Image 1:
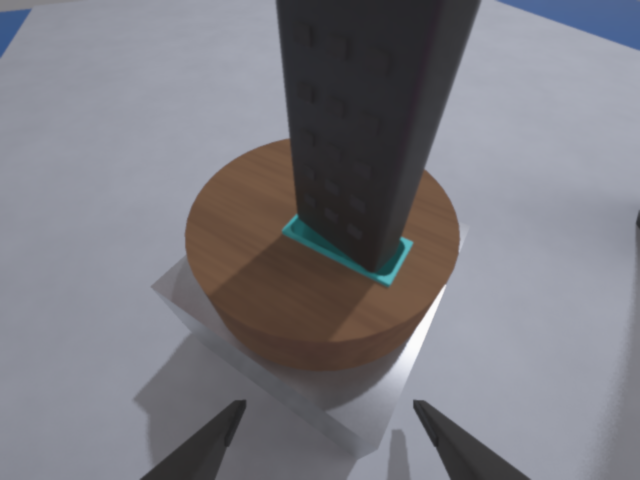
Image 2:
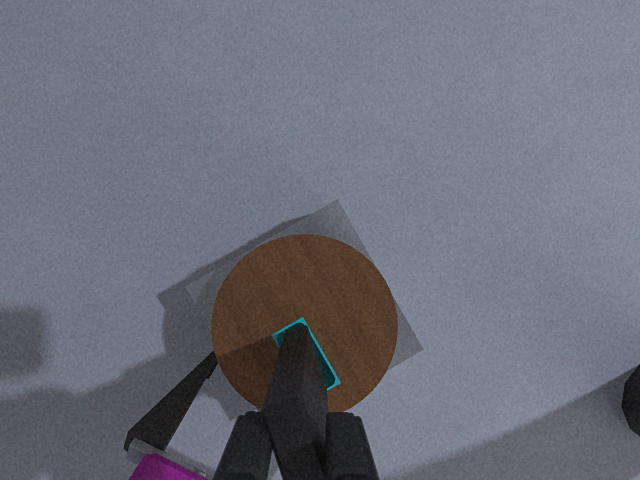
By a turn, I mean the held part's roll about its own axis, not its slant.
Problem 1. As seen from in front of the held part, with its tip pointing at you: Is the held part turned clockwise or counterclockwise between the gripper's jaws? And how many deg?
Clockwise, 19°

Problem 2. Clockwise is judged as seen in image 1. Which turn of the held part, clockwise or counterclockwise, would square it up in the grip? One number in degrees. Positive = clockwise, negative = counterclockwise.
+19

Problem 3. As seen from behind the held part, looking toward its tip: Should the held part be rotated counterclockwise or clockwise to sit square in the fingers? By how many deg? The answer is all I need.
Clockwise, 19°
